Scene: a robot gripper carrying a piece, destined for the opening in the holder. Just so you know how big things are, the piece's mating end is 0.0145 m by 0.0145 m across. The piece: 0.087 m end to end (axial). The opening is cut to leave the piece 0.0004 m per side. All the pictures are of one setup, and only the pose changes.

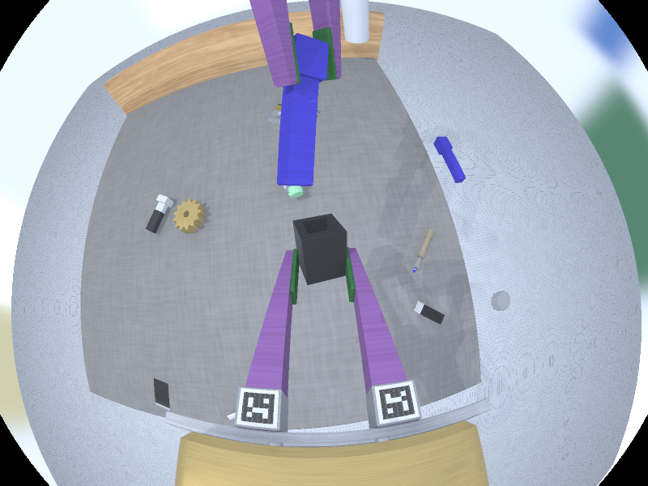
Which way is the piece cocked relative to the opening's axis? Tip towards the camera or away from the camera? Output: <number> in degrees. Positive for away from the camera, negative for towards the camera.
-16.2
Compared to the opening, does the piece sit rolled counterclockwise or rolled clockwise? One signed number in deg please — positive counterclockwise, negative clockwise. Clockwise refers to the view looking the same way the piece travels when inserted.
15.8
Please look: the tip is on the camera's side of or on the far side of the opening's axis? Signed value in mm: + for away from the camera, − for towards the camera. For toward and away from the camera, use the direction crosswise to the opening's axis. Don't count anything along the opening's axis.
1
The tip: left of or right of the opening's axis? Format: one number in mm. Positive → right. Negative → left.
-11
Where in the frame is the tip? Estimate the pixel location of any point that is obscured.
[294, 185]
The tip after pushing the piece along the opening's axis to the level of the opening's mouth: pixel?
[299, 225]
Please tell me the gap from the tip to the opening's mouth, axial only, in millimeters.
24

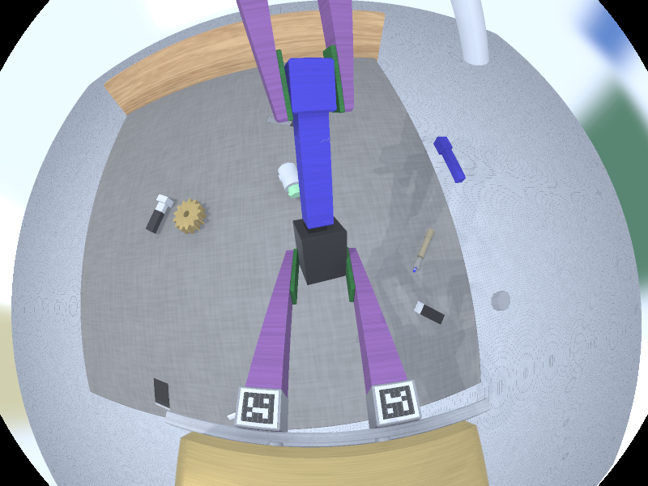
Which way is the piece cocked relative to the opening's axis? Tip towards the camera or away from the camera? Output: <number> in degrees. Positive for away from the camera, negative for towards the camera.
0.1
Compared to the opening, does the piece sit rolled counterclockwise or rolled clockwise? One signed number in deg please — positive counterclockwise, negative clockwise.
0.0
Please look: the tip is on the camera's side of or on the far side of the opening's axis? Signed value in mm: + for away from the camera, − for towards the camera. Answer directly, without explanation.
0
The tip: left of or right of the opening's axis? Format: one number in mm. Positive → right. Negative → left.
0
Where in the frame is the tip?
[317, 222]
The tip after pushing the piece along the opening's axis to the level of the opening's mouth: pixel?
[317, 225]
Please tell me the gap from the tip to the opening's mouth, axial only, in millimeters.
2

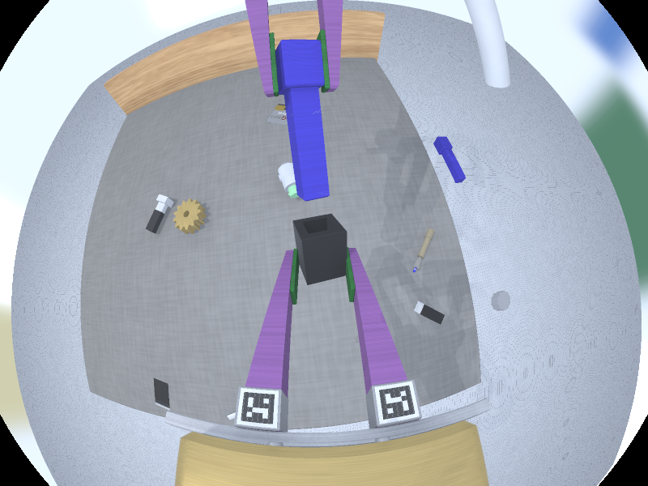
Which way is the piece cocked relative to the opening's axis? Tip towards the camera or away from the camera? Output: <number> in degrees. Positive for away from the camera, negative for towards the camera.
-4.0
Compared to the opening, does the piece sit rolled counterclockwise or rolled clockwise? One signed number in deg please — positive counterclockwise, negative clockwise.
4.8
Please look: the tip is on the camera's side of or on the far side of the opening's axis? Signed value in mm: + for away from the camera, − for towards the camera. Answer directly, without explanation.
6
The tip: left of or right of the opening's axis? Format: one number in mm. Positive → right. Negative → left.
-2
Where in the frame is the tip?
[313, 196]
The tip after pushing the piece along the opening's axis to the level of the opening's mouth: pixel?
[315, 221]
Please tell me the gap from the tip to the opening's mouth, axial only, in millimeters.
16

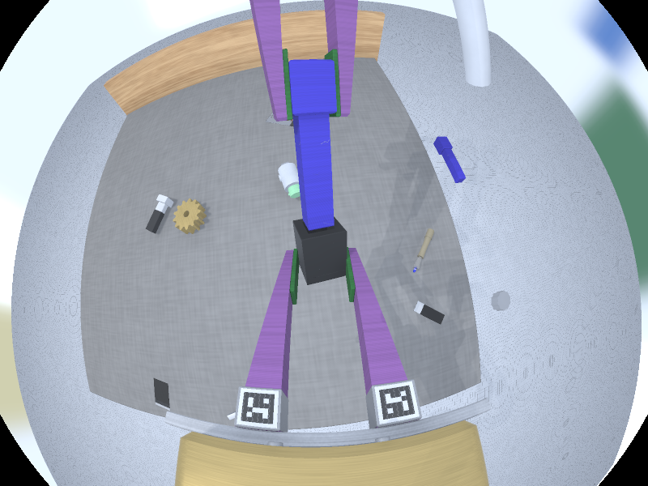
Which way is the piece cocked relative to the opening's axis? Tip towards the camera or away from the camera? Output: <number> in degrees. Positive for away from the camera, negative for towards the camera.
0.0
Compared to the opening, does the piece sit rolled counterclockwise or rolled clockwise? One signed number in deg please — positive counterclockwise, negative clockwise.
0.0
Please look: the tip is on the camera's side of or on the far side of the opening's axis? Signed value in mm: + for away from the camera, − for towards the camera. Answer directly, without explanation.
0
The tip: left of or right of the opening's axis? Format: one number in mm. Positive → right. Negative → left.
0
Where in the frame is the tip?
[317, 223]
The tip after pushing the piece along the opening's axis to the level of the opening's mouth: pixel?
[318, 225]
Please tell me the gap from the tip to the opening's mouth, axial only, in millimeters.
1

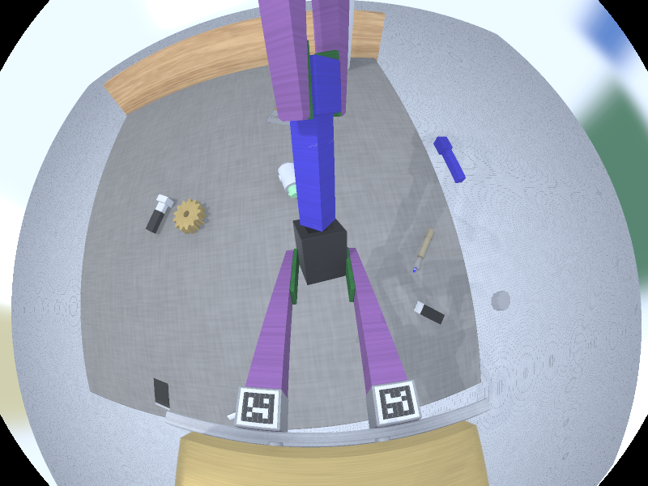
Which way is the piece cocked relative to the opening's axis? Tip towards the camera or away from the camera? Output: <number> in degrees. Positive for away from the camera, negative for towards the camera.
5.7
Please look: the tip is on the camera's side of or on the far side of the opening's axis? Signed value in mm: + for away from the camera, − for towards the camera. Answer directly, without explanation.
0
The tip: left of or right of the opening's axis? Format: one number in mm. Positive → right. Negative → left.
0
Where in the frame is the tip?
[318, 223]
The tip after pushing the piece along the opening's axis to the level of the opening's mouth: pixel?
[318, 225]
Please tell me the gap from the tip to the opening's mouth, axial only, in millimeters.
2

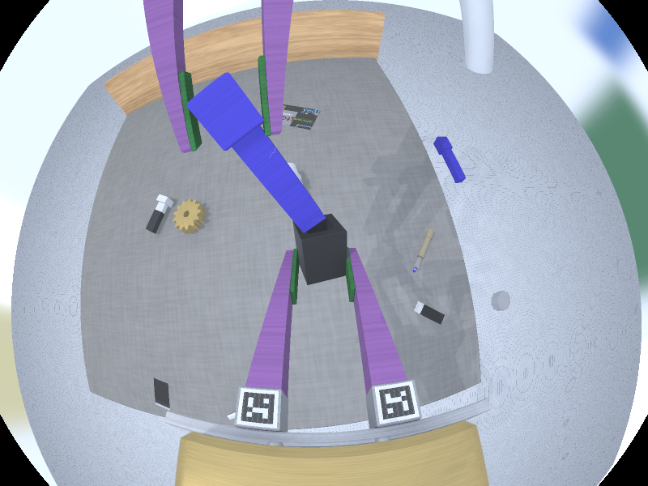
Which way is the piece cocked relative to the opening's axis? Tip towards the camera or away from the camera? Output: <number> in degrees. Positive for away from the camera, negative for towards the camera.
14.7
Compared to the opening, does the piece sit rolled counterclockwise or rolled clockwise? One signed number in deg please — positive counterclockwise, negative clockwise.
-0.8
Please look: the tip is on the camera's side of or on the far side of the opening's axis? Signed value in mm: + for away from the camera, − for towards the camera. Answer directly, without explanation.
-1
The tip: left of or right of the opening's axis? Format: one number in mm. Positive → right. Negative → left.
-3
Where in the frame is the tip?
[311, 219]
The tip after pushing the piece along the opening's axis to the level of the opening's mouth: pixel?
[312, 226]
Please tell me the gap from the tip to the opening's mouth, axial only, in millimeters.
4

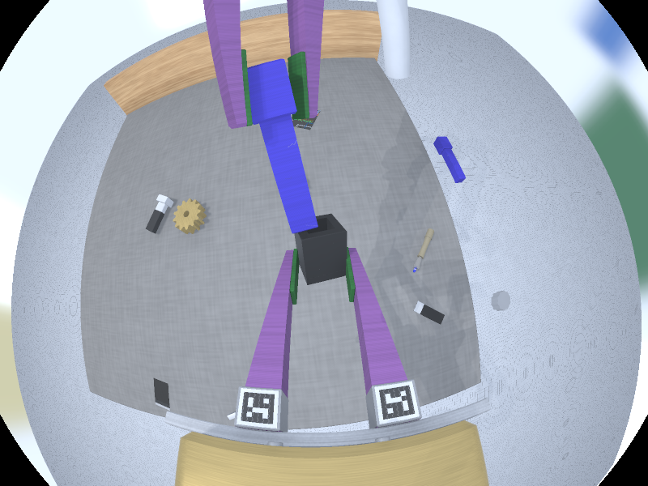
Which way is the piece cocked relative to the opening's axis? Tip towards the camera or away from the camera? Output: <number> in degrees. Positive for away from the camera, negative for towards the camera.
1.7
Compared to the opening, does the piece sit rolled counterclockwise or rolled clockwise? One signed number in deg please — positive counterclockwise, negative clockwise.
-8.1
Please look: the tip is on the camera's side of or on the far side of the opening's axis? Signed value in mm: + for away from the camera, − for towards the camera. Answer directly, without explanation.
-1
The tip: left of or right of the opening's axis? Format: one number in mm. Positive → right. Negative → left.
-8
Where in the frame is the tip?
[304, 225]
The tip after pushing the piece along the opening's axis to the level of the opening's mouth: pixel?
[304, 227]
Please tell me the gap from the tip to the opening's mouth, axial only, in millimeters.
1

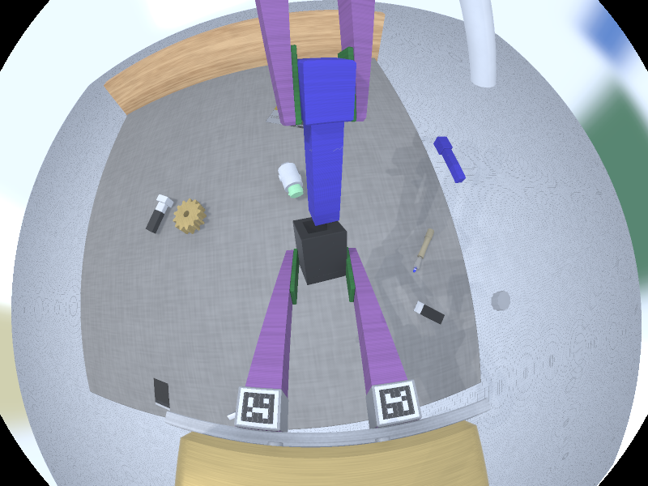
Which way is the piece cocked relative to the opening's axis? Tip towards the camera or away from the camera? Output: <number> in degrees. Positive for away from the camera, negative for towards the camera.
17.7
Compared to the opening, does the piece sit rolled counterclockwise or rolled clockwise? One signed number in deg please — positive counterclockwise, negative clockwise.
0.0
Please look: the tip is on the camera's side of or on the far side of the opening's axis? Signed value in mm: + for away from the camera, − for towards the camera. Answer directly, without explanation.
7
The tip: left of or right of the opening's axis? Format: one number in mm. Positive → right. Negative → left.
4
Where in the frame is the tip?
[323, 216]
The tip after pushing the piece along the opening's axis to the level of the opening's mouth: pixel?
[323, 219]
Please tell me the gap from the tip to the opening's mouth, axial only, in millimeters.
2
